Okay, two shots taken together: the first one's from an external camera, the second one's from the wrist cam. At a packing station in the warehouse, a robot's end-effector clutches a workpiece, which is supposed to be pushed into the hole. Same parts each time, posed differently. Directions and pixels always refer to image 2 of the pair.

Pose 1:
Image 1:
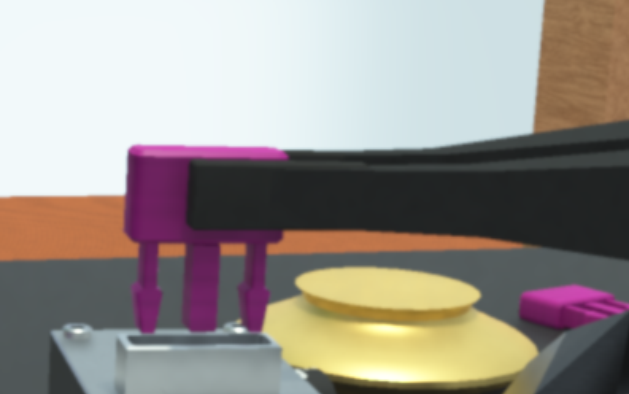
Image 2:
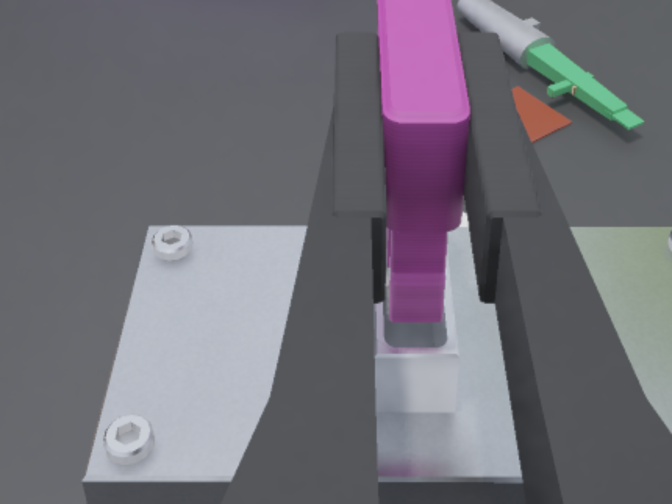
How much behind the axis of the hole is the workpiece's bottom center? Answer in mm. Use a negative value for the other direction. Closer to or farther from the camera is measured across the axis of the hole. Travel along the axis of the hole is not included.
+0.3

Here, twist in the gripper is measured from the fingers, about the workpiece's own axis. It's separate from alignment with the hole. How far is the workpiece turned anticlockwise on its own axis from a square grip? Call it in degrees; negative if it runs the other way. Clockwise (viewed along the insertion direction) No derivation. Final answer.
0

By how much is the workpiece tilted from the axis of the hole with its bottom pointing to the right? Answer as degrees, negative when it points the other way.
0
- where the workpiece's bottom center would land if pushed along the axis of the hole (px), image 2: (410, 268)
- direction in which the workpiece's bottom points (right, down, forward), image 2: [0.01, 0.86, 0.52]

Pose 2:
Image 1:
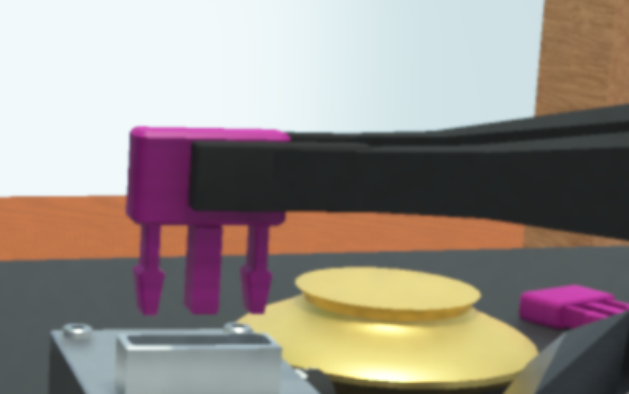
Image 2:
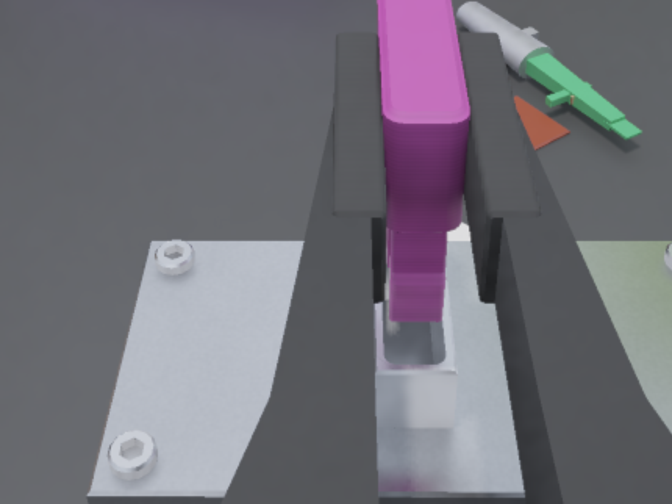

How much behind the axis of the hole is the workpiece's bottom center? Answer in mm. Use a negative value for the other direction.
0.0

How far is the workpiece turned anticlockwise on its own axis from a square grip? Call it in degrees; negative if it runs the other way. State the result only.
0

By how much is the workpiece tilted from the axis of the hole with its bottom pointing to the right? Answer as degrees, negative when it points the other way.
0
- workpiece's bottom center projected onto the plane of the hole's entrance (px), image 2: (410, 285)
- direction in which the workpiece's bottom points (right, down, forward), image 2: [0.01, 0.86, 0.52]
